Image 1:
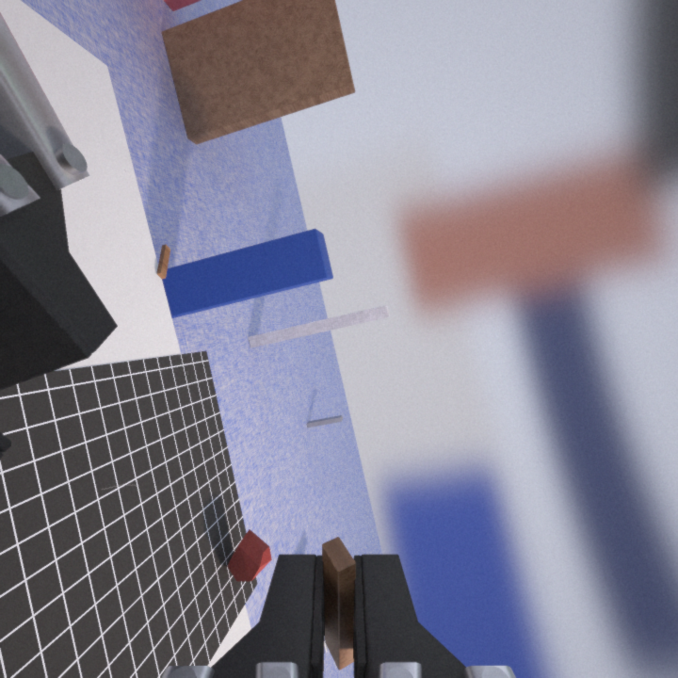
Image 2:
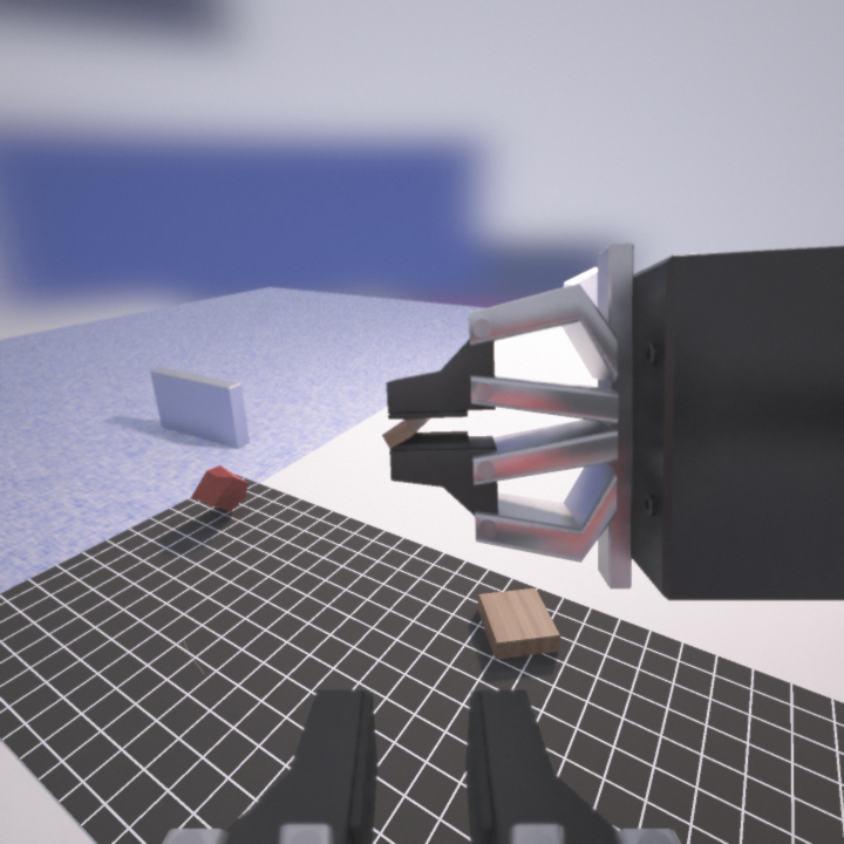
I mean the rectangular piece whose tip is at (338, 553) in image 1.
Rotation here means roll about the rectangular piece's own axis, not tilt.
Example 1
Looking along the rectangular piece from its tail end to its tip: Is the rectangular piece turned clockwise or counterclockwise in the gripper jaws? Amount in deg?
Clockwise, 28.3 degrees

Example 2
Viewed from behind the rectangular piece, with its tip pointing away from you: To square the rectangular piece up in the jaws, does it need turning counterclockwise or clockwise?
Counterclockwise

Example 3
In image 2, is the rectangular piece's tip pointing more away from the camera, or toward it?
Toward

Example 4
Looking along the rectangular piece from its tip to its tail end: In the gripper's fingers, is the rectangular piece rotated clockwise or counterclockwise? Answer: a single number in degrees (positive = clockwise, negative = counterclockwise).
-28.3
